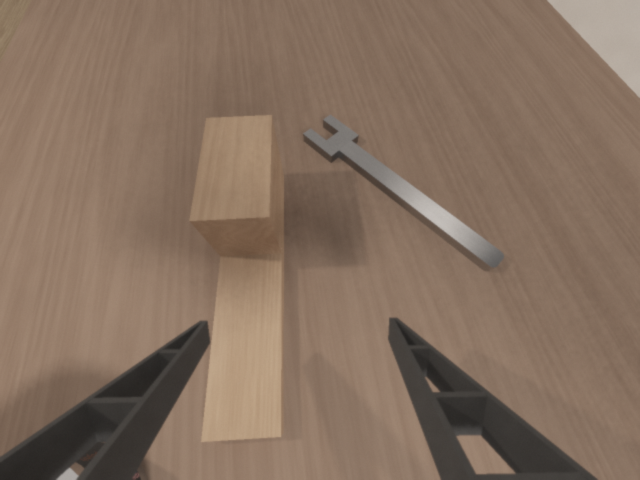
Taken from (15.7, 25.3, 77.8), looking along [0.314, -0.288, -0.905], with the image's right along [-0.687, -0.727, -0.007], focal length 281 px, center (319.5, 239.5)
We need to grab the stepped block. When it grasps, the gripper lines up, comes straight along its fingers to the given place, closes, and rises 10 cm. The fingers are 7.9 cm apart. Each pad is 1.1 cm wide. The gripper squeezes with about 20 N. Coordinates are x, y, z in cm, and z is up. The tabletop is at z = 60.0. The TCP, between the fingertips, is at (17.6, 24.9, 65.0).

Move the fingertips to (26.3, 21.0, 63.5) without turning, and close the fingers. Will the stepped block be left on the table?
No

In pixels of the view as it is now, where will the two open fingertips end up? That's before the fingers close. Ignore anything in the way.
(192, 184) and (319, 182)

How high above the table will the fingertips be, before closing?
3.5 cm
